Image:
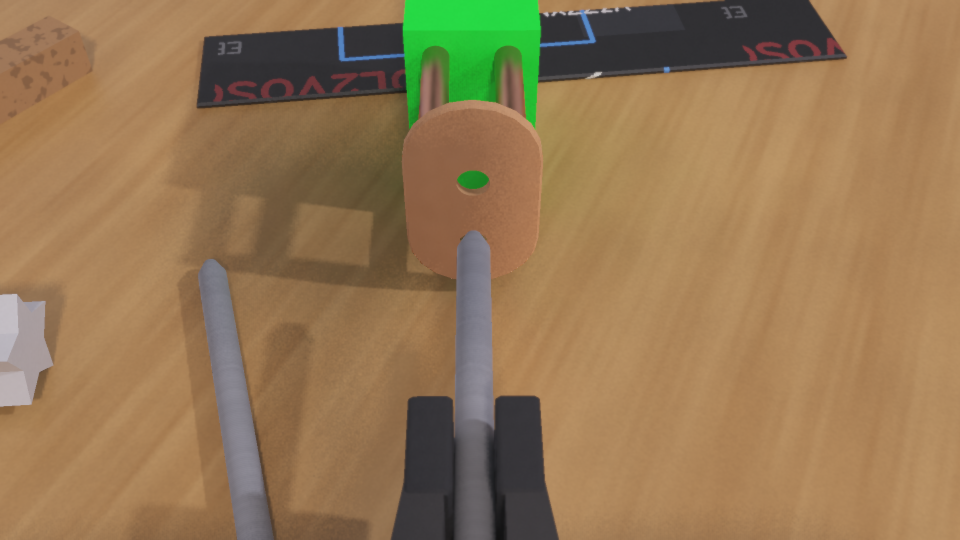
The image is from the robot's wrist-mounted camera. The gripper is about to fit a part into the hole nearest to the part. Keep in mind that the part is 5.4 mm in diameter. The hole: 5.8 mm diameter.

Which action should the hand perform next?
It's lined up and straight, so push it straight in.

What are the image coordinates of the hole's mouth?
[473, 183]

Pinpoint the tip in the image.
[473, 235]

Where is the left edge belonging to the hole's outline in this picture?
[456, 183]

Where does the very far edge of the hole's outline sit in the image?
[473, 195]

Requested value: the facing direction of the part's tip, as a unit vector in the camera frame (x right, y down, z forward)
[-0.01, -0.73, 0.69]

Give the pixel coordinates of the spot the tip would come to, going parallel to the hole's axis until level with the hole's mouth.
[473, 183]
